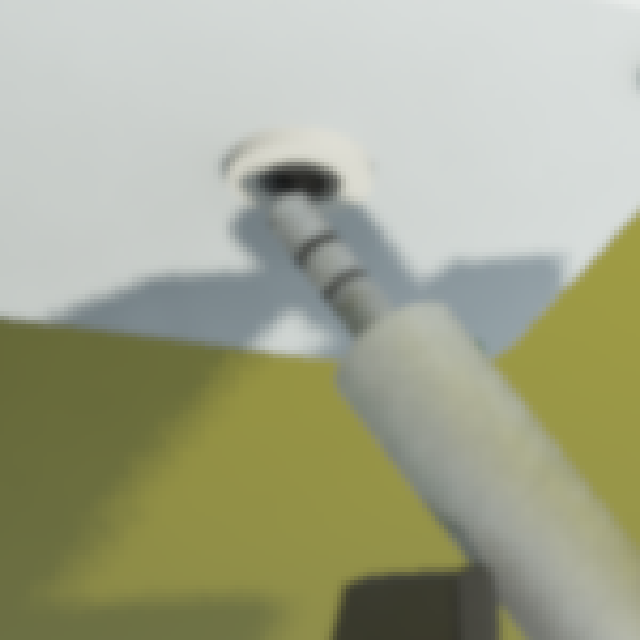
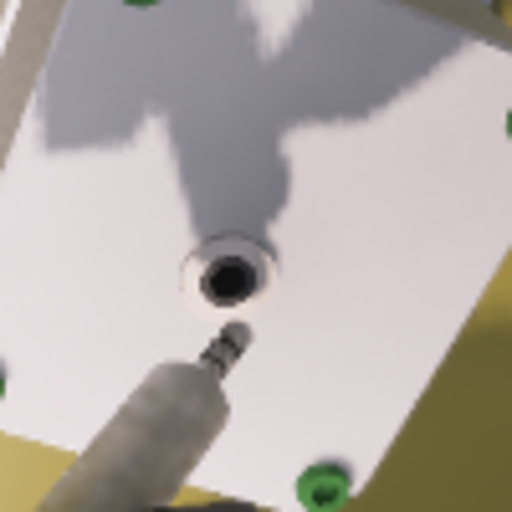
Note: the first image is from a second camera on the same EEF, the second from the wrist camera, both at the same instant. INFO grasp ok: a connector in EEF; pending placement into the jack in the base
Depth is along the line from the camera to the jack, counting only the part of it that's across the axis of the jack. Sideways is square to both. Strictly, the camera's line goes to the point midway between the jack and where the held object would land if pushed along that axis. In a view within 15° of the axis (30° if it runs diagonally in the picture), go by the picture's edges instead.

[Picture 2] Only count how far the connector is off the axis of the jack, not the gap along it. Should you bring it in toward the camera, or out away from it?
In toward the camera

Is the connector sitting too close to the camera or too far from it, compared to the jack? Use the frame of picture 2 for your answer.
Too far

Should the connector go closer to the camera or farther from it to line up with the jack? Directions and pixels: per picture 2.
Closer

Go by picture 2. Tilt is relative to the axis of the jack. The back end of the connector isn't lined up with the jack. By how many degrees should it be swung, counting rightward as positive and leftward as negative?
+32°

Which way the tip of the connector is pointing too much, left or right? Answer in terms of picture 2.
It points too much to the right.

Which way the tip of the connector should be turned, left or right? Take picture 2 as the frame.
It should be turned to the left.
